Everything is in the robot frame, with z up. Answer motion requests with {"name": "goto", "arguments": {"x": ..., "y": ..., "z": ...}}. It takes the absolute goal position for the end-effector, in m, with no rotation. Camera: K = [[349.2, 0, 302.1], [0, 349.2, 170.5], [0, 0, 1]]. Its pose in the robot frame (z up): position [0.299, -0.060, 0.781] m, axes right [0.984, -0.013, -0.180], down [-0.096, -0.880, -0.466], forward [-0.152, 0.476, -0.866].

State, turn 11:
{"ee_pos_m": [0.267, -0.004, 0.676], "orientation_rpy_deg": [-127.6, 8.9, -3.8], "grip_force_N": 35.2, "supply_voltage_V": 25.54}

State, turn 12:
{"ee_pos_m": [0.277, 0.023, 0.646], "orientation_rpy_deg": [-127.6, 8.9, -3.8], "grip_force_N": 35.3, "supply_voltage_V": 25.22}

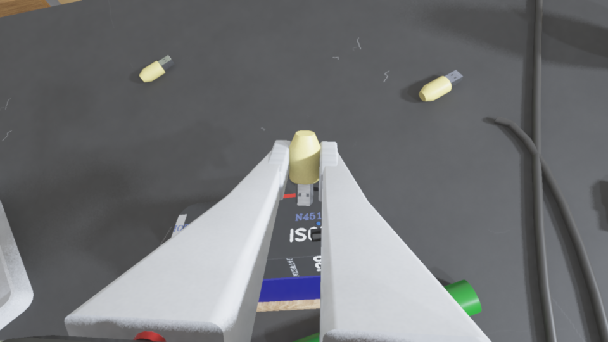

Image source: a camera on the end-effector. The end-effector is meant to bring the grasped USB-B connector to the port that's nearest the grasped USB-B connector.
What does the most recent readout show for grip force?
35.3 N
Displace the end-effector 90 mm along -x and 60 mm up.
{"name": "goto", "arguments": {"x": 0.187, "y": 0.023, "z": 0.706}}
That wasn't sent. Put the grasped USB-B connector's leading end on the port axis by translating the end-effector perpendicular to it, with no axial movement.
{"name": "goto", "arguments": {"x": 0.280, "y": 0.022, "z": 0.646}}
